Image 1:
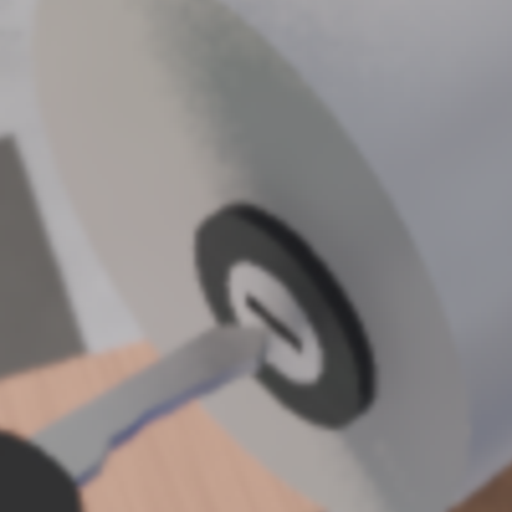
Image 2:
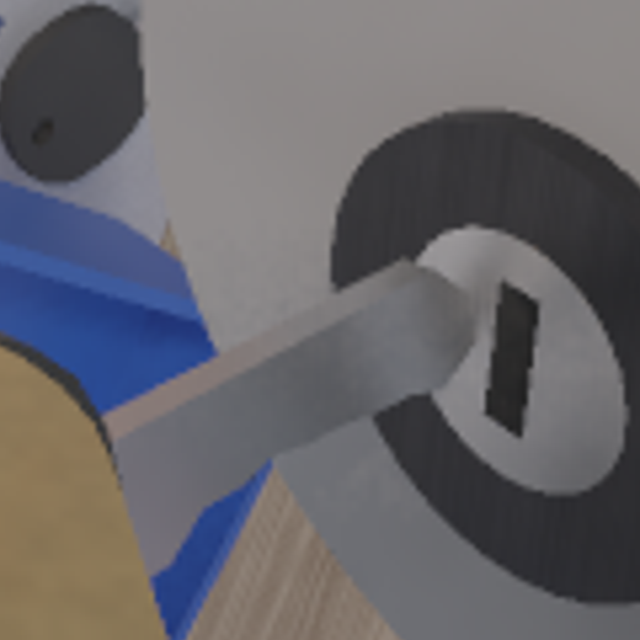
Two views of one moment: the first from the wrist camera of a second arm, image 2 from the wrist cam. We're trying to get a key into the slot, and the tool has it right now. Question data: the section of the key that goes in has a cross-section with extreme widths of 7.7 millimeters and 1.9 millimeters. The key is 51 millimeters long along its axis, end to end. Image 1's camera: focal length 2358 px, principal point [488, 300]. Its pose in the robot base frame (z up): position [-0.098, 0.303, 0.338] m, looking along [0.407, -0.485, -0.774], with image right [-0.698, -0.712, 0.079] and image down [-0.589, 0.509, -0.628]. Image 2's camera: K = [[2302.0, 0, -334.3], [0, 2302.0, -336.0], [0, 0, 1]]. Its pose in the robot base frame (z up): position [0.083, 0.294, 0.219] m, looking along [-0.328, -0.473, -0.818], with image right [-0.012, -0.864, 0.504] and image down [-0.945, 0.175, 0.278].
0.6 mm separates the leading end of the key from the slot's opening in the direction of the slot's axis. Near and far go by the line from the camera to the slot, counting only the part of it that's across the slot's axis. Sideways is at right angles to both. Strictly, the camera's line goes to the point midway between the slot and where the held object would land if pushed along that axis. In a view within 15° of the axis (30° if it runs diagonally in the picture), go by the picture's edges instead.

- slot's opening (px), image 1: [274, 323]

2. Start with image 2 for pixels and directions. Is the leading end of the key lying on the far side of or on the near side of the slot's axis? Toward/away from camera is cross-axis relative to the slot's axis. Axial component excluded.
far side

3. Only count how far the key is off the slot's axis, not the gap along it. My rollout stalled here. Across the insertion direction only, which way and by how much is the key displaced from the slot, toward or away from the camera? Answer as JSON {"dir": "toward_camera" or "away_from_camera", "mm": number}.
{"dir": "away_from_camera", "mm": 1}
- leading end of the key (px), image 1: [261, 337]

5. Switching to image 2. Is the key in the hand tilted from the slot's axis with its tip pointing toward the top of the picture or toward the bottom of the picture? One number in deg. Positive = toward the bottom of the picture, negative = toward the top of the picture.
-4
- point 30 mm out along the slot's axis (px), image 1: [29, 490]
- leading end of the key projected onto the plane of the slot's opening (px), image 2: [468, 310]
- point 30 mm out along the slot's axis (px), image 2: [51, 571]

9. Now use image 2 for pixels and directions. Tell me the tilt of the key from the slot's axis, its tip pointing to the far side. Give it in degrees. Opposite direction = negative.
4
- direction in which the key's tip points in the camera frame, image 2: [0.82, -0.20, 0.54]
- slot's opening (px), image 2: [512, 359]

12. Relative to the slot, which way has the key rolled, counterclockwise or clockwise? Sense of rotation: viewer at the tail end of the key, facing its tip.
counterclockwise
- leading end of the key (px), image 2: [460, 313]
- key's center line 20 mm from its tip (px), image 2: [193, 462]
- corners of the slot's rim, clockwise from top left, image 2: [501, 277], [541, 302], [523, 440], [484, 414]
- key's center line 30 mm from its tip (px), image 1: [16, 486]

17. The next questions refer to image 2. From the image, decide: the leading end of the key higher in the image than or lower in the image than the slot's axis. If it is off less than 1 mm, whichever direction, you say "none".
higher

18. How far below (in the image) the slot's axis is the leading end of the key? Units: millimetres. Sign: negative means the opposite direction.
-3
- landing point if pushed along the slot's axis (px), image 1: [266, 334]
